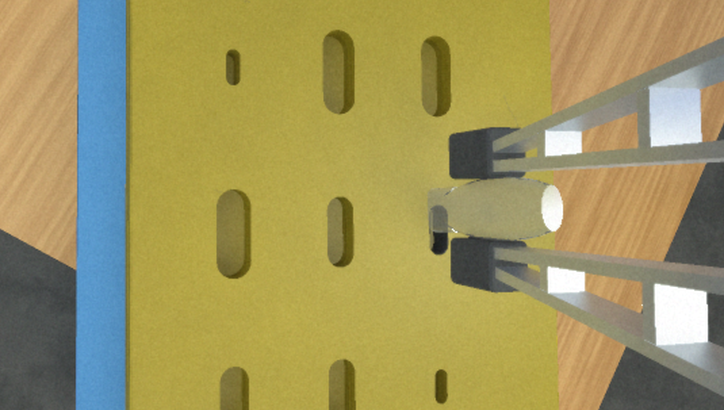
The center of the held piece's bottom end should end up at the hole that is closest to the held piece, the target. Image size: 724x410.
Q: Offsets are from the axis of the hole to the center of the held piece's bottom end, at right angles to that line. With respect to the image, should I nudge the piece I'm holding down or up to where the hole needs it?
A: down

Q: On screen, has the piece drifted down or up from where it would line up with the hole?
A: Up

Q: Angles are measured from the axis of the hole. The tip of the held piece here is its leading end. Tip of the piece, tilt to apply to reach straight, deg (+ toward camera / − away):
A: 2°

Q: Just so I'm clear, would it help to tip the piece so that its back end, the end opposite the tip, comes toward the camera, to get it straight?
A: No

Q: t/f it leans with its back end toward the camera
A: true

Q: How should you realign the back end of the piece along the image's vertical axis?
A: Tilt it down

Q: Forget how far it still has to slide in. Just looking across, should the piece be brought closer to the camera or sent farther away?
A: farther away
